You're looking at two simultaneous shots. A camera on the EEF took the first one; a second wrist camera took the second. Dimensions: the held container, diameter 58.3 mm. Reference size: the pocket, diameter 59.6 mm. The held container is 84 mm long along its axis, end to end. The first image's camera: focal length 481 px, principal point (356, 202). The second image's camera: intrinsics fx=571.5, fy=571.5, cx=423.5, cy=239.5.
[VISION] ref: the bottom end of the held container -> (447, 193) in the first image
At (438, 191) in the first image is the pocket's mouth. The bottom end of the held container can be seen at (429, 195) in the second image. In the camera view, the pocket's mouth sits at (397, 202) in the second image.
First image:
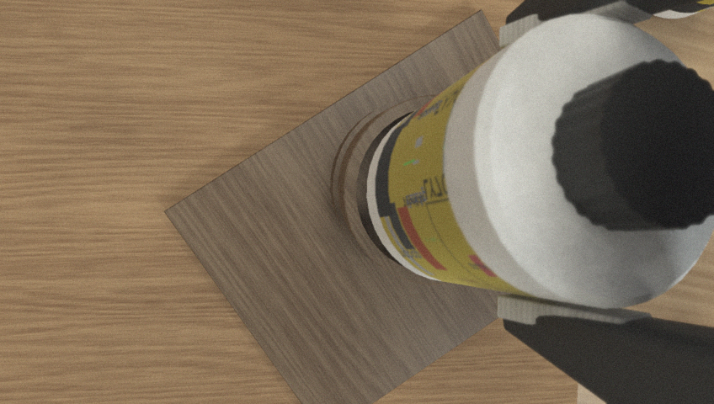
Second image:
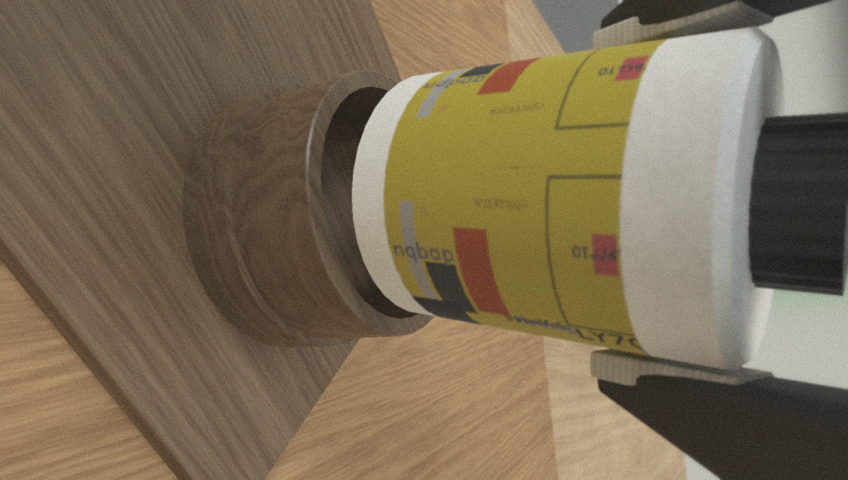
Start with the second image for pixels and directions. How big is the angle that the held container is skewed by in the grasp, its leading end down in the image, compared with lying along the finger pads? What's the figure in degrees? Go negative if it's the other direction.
-4
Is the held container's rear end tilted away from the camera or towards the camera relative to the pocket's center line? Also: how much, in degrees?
towards, 10°
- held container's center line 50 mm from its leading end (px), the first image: (542, 172)
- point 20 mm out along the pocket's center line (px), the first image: (457, 196)
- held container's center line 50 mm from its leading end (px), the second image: (632, 200)
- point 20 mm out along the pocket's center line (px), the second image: (466, 190)
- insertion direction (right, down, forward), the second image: [-0.86, 0.12, 0.50]
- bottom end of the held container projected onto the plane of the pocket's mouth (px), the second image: (396, 201)
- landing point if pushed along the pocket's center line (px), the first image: (439, 191)
